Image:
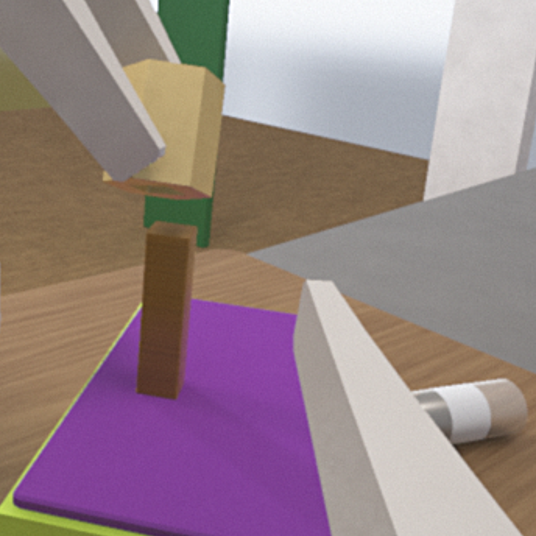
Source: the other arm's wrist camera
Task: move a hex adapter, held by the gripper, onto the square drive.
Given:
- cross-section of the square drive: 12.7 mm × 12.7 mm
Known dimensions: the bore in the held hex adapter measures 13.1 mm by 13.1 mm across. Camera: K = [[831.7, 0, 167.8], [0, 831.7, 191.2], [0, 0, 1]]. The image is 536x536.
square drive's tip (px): (172, 229)
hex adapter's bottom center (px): (157, 189)
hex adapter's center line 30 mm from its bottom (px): (171, 89)
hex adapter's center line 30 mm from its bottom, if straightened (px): (164, 85)
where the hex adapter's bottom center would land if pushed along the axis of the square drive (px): (154, 227)

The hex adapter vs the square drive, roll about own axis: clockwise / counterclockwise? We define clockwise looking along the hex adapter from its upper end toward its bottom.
clockwise

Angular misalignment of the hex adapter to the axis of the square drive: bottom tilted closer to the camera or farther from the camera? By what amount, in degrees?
closer, 23.3°

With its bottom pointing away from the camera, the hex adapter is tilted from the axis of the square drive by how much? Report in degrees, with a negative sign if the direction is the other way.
-23.3

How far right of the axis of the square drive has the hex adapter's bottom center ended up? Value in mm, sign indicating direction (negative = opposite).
-5.1

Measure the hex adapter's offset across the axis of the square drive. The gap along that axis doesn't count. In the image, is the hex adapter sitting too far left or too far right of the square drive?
Left

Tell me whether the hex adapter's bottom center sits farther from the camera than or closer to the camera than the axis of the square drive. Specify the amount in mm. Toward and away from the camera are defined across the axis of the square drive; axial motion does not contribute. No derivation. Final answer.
farther, 1.0 mm
